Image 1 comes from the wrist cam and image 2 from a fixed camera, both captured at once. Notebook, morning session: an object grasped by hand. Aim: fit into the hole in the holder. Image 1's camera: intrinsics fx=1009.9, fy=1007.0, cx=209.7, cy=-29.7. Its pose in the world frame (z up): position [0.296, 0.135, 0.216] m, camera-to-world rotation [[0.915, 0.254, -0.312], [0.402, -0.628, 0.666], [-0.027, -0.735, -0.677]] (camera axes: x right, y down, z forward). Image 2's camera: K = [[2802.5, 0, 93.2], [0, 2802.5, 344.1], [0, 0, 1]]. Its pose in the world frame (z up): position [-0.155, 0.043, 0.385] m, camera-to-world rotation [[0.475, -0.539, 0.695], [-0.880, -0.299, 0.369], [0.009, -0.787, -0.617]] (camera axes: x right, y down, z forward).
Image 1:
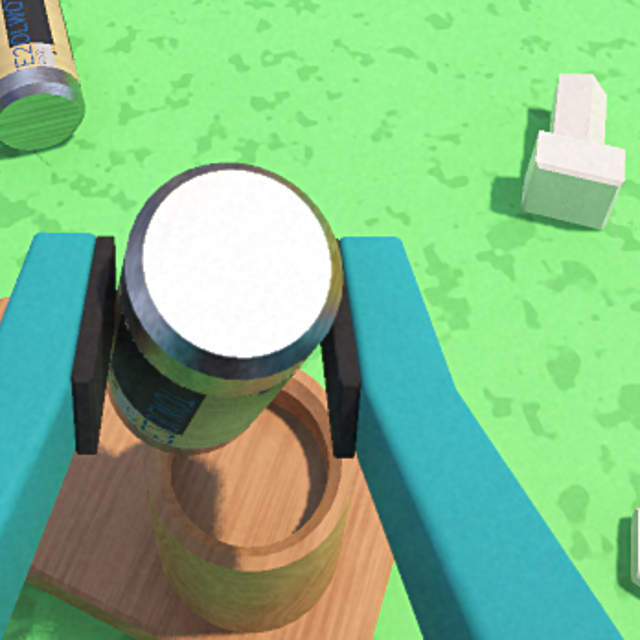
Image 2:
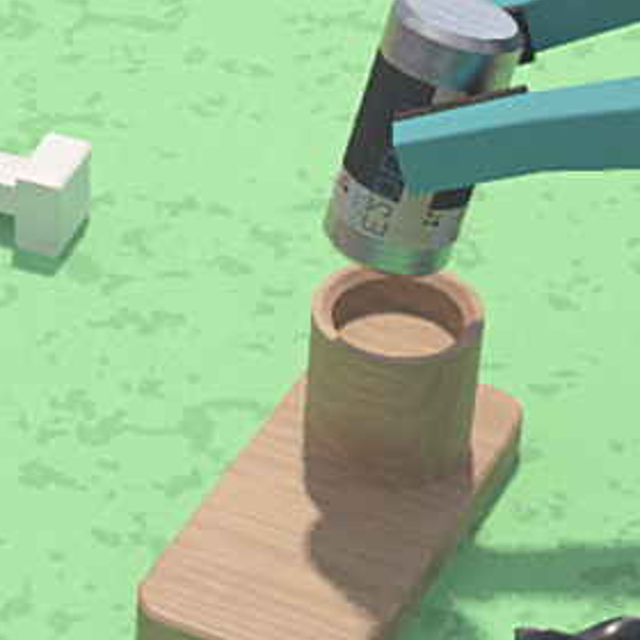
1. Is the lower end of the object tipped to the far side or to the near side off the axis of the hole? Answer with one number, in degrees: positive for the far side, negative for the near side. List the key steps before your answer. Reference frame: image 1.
Lower end at (185, 367)
50 mm back along its center line: (236, 261)
If it were straight, that would be at (167, 176)
The difference has a component of 79.9 px to the near side
At about 7.21 px/mm, that's 79.9 / 7.21 = 11.1 mm
Its top leans asin(11.1 / 50) = 13° that way, so its lower end points to the far side
=> 13
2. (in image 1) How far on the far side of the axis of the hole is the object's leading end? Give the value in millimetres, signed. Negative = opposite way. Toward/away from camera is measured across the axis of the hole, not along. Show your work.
Image 1: lower end at (185, 367), hole at (248, 454)
Image 2: lower end at (382, 250), hole at (398, 309)
Let g be the gap along the axis, d the offset away from image 1's camera, and s the offset to the right in image 1
s ≈ -9.4 mm
In image 1 it looks 12.1 mm out along the axis: 0.37 g + 0.93 d + 0.06 s = 12.1
In image 2 it looks 11.2 mm out along the axis: 0.8 g - 0.06 d + 0.6 s = 11.2
Solving: g = 21.4 mm, d = 5.1 mm
=> 5.1
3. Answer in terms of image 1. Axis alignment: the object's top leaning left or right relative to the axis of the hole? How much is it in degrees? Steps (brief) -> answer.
Lower end at (185, 367)
50 mm back along its center line: (236, 261)
If it were straight, that would be at (167, 176)
The difference has a component of 64.8 px right
At about 8.44 px/mm, that's 64.8 / 8.44 = 7.7 mm
Its top leans asin(7.7 / 50) = 9° that way, so its lower end points left
=> Right, 9 degrees
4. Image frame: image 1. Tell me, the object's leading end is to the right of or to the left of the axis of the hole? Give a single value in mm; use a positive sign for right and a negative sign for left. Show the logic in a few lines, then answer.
Lower end at (185, 367), hole at (248, 454)
Gap along the axis ≈ 21.5 mm
Pushed straight in, it lands at (191, 426)
Its miss has a component of 55.9 px left
Scale that way ≈ 5.95 px/mm
Offset = 55.9 / 5.95 = 9.4 mm
=> -9.4
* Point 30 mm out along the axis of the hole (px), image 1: (248, 370)
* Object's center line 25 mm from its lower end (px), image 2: (420, 136)
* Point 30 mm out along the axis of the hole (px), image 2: (410, 187)
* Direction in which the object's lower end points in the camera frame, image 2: [-0.24, 0.85, 0.48]
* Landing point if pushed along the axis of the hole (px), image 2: (375, 337)
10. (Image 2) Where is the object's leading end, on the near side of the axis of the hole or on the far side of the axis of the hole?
Near side
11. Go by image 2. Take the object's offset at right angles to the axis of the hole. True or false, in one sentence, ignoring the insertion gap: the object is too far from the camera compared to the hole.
False, it is not too far from the camera.
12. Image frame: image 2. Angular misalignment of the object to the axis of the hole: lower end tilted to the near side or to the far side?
Near side
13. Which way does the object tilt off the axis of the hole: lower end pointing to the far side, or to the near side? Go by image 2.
Near side
